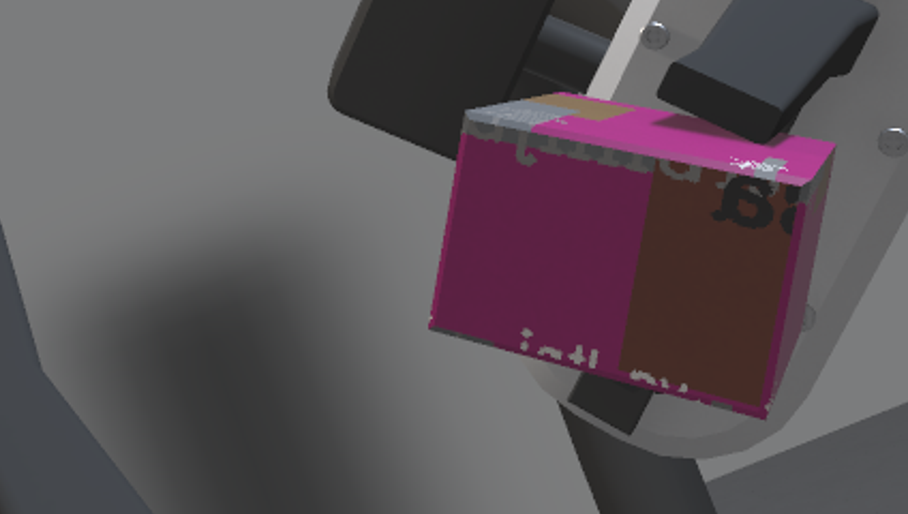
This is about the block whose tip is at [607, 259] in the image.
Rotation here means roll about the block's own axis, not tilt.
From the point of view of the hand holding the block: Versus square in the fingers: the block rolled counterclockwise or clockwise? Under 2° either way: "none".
clockwise

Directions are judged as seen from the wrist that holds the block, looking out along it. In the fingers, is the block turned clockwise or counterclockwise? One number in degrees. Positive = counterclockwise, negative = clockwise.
-15

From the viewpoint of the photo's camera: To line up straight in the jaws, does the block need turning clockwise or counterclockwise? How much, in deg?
clockwise, 15°

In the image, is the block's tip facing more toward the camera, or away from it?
toward
